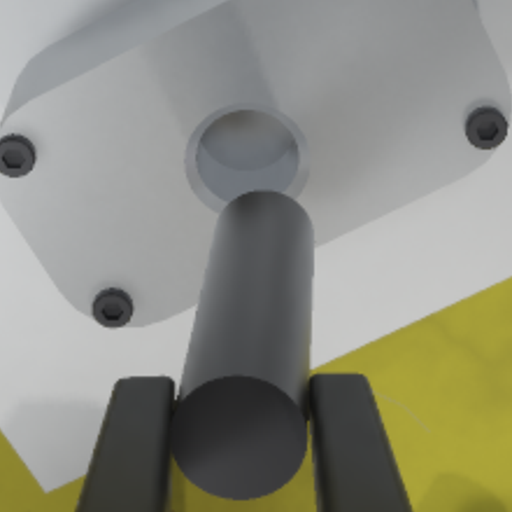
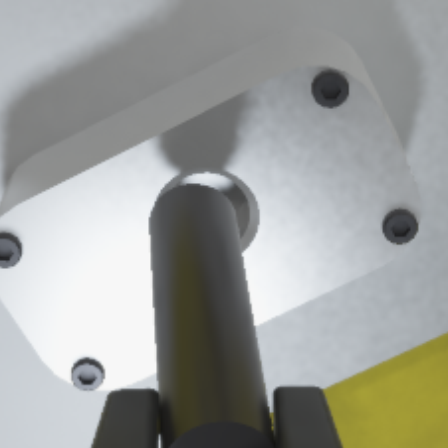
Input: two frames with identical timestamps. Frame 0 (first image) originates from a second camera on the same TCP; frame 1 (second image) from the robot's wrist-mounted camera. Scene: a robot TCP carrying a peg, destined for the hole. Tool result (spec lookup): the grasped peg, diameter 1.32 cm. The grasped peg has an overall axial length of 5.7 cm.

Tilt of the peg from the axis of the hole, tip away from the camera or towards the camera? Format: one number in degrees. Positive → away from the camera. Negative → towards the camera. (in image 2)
-6

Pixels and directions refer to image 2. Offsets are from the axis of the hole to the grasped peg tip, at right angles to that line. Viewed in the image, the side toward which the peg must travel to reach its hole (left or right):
Right

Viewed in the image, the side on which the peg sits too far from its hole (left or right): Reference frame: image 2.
Left

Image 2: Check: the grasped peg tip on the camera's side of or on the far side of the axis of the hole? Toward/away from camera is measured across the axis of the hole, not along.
Camera's side

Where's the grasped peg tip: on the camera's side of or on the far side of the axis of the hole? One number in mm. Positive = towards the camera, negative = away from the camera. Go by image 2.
5

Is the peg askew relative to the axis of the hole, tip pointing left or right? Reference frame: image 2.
Left

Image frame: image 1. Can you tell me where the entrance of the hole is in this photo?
(247, 162)

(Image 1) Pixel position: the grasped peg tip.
(264, 238)

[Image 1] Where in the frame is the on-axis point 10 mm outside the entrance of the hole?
(248, 192)

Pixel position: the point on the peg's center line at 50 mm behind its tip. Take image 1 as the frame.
(243, 405)

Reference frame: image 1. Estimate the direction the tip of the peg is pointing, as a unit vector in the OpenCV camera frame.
[0.00, -0.35, 0.93]

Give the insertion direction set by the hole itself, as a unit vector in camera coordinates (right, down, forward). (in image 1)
[-0.06, -0.45, 0.89]

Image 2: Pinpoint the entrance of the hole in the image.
(206, 217)

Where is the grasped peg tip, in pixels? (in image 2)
(192, 222)

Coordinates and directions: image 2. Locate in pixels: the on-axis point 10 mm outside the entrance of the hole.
(206, 242)

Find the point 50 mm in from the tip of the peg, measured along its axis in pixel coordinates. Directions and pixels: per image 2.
(215, 427)

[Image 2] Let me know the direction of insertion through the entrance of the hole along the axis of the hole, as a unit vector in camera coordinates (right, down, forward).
[-0.06, -0.45, 0.89]

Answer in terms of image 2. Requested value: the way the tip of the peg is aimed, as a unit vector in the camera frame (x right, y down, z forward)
[-0.12, -0.54, 0.83]

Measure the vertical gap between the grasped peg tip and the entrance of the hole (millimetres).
14 mm

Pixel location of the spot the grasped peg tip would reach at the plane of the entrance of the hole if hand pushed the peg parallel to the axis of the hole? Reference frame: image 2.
(193, 189)

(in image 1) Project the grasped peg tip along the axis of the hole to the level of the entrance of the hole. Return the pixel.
(262, 196)

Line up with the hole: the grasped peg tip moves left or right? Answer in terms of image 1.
Left
